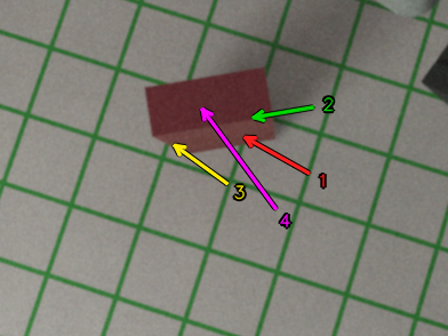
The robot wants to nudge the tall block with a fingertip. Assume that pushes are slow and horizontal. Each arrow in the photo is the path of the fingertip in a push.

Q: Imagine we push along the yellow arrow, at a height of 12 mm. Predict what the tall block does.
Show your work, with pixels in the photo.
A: The push goes from (226, 183) to (174, 145).
In the photo, it goes mostly left.
The center of mass is at (220, 117). Projected to the push's height, it's at (226, 126).
The push's line passes below the center of mass.
Pushing left, below the center of mass, turns it clockwise.
Answer: It slides, and turns clockwise by about 25° (seen from above).
